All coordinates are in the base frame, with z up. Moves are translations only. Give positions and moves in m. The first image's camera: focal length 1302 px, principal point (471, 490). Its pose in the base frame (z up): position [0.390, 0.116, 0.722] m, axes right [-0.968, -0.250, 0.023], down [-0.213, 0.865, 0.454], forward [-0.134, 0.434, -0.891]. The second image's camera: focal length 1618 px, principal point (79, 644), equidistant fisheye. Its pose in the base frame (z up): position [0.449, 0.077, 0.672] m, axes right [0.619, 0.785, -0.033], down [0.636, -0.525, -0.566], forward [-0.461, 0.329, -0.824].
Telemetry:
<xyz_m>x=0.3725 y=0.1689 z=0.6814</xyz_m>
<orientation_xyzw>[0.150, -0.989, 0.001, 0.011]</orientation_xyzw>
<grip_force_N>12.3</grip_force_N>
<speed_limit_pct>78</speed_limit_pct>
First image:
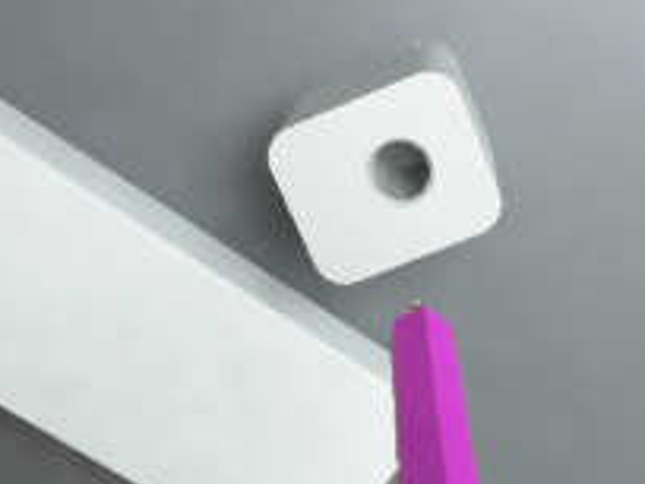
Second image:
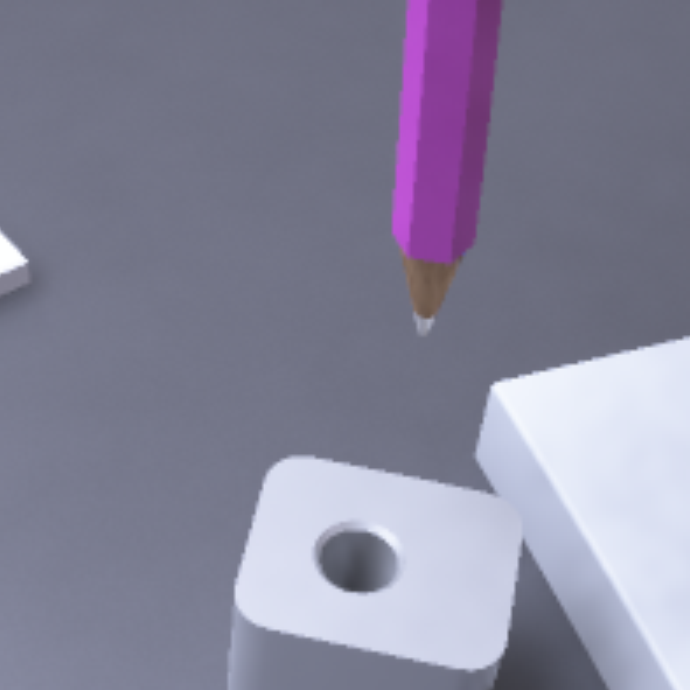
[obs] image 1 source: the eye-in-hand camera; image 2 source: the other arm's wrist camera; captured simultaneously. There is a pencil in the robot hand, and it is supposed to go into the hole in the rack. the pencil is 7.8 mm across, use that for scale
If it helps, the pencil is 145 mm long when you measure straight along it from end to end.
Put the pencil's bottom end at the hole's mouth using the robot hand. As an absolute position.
x=0.3777 y=0.1580 z=0.6597
